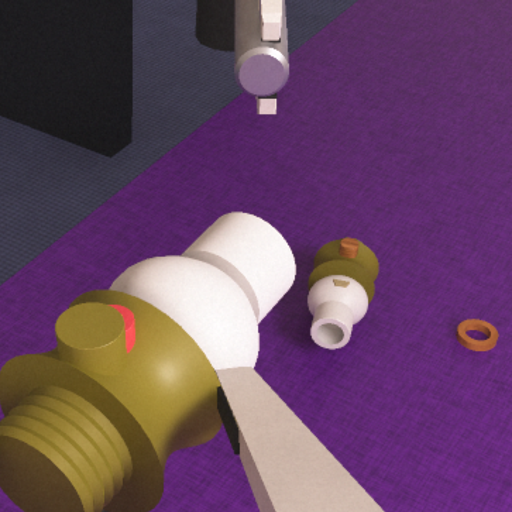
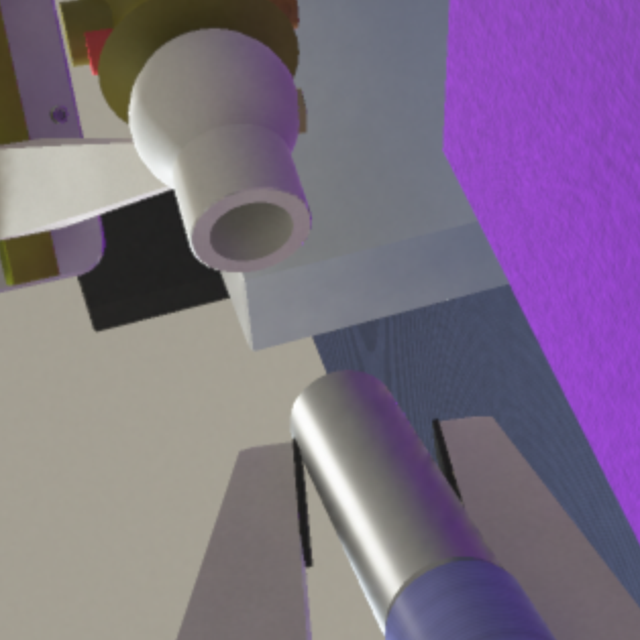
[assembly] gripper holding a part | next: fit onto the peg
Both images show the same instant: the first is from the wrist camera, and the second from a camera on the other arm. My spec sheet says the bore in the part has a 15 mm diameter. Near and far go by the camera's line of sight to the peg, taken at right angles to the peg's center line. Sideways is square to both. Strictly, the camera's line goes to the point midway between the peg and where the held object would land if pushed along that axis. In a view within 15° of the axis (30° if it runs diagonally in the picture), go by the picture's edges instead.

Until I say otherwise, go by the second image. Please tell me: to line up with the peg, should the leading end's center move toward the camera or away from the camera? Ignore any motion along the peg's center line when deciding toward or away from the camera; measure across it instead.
away
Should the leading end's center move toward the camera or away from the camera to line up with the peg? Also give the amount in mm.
away, 2.6 mm
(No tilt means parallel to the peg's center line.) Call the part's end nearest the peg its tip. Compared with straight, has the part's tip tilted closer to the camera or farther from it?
Farther from the camera.
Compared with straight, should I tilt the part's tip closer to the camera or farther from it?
Closer to the camera.
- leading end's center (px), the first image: (252, 255)
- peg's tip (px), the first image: (261, 74)
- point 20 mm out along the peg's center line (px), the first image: (262, 115)
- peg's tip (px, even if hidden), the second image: (341, 416)
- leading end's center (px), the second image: (251, 232)
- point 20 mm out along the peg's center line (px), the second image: (311, 362)
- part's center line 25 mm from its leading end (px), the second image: (220, 131)
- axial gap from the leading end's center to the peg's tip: 74.5 mm
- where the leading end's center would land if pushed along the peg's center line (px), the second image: (345, 395)
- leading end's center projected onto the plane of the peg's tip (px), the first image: (250, 78)
